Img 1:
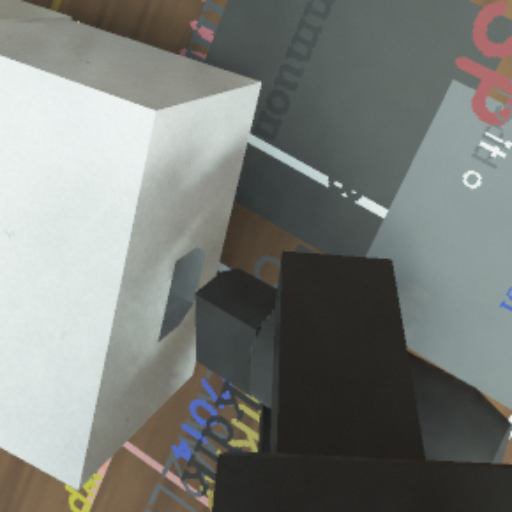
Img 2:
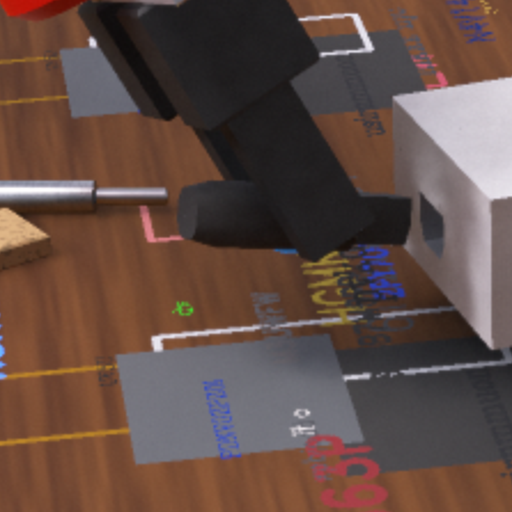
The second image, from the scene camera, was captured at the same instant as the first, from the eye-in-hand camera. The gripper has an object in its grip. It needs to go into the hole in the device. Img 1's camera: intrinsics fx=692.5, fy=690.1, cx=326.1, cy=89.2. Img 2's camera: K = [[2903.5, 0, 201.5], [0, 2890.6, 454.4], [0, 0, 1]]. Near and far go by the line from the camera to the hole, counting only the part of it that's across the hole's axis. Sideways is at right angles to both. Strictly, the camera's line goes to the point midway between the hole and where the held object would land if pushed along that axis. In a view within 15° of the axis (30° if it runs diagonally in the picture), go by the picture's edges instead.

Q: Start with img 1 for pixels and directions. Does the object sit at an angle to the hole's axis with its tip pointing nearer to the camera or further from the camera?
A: Further

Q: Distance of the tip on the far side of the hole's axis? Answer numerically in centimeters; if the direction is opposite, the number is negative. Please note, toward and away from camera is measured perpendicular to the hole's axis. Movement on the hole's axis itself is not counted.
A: -0.44

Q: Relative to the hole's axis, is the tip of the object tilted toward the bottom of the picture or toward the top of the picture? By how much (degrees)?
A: 6° up

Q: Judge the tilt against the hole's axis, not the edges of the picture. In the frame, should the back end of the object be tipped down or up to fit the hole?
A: up

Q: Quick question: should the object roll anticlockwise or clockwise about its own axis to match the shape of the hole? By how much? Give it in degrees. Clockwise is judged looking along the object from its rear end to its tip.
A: 18° clockwise

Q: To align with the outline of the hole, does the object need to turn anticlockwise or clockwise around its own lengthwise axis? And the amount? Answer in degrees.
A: 18° clockwise

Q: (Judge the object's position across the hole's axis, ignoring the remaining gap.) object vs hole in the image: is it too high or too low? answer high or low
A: low

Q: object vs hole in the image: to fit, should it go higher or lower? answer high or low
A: high
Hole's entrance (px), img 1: (184, 289)
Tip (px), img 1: (216, 308)
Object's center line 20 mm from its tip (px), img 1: (317, 368)
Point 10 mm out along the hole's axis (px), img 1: (234, 311)
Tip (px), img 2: (398, 219)
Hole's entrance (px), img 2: (431, 227)
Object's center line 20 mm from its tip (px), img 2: (311, 216)
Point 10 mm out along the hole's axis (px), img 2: (388, 234)
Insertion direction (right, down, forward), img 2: [0.96, -0.18, 0.21]
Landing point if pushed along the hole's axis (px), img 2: (434, 213)
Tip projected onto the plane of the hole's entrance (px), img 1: (173, 289)

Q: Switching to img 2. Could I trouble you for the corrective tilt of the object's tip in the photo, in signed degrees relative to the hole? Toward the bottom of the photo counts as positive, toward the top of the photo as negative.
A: -11°

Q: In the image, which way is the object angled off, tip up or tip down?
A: Tip down

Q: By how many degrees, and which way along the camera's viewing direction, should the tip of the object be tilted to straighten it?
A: 6° toward the camera

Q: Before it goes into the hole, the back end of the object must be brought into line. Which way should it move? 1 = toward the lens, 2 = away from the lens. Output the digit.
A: 2

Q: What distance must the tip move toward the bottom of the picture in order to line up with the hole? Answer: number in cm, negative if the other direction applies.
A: 0.29

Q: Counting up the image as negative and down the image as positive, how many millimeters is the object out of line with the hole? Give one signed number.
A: -2.9 mm
